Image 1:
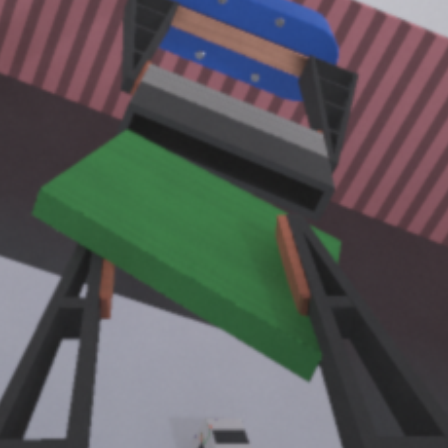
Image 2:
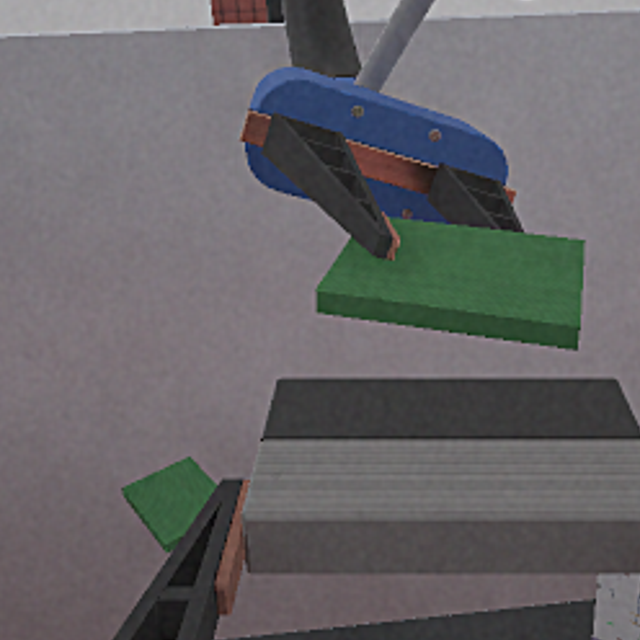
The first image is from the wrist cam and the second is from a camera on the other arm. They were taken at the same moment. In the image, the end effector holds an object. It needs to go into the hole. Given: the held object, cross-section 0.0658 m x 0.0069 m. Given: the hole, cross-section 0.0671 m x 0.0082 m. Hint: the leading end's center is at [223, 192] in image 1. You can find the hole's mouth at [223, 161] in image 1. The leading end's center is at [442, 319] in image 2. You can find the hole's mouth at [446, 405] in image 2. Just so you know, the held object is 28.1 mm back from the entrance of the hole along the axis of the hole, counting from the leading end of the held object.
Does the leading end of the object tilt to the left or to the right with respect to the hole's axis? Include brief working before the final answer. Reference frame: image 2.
Leading end at [442, 319]
30 mm back along its center line: [462, 263]
If it were straight, that would be at [437, 268]
The difference has a component of 25.4 px to the right
At about 3.56 px/mm, that's 25.4 / 3.56 = 7.1 mm
Its back end leans asin(7.1 / 30) = 14° that way, so its leading end points to the left
Final answer: Left
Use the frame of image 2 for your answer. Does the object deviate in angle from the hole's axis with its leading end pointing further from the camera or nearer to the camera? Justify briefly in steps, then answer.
Leading end at [442, 319]
30 mm back along its center line: [462, 263]
If it were straight, that would be at [437, 268]
The difference has a component of 3.2 px nearer to the camera
At about 3.23 px/mm, that's 3.2 / 3.23 = 1.0 mm
Its back end leans asin(1.0 / 30) = 2° that way, so its leading end points further from the camera
Final answer: Further
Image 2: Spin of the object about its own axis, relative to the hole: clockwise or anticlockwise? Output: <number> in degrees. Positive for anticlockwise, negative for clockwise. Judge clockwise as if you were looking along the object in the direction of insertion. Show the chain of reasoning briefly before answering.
Across its leading end, its midline runs from [315, 301] to [578, 338]
Matched to the hole, that would run from [315, 304] to [579, 336]
So it's rolled about 1° anticlockwise
Final answer: +1
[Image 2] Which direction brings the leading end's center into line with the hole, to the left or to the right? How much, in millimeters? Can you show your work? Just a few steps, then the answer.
Leading end at [442, 319], hole at [446, 405]
Gap along the axis ≈ 28.1 mm
Pushed straight in, it lands at [449, 383]
Its miss has a component of 4.8 px to the right
Scale that way ≈ 4.68 px/mm
Offset = 4.8 / 4.68 = 1.0 mm
Final answer: Left, 1.0 mm
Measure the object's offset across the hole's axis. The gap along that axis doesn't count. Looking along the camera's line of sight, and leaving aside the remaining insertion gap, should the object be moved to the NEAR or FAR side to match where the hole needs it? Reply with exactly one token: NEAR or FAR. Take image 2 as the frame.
FAR
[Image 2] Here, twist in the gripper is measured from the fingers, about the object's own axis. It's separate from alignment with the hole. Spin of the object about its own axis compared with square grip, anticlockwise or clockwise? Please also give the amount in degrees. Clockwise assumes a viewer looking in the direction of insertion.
Clockwise, 21 degrees
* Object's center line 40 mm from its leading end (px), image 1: [176, 261]
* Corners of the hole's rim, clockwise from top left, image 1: [133, 112], [324, 191], [314, 211], [125, 132]
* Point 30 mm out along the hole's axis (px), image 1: [216, 212]
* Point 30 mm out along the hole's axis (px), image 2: [440, 335]
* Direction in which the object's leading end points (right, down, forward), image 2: [-0.23, 0.42, -0.88]
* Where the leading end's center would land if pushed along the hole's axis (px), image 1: [228, 146]
